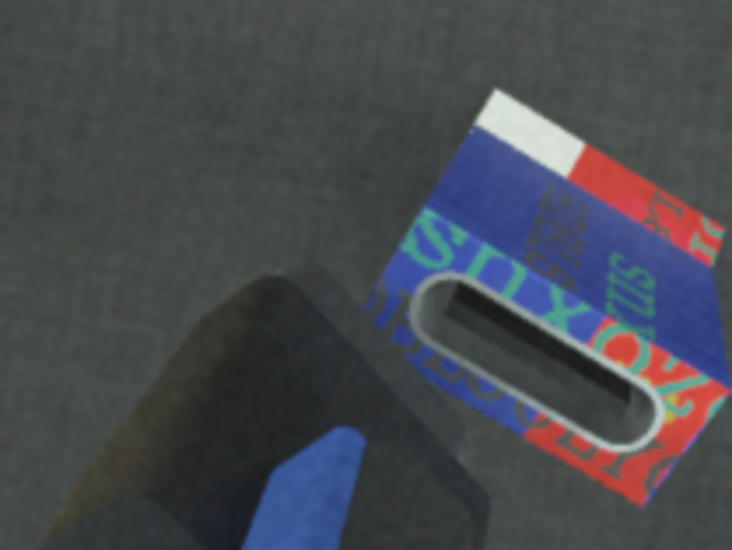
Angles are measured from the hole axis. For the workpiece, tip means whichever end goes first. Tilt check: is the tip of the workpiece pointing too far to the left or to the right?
left
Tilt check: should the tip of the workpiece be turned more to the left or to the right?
right
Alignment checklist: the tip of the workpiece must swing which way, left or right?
right
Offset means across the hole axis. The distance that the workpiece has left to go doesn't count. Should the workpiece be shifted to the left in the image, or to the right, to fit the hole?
It should be shifted to the right.
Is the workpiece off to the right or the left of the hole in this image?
The left
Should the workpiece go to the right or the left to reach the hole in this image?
The right
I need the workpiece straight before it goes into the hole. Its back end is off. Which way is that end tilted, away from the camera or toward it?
Away from the camera.
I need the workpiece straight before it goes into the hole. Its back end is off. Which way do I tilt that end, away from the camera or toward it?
Toward the camera.
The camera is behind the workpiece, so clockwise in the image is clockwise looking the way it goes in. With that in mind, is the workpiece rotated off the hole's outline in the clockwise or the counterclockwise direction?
It's rotated off in the clockwise direction.
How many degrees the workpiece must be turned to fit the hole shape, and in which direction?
22° counterclockwise
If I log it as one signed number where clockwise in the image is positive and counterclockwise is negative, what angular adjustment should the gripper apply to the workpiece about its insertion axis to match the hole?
-22°
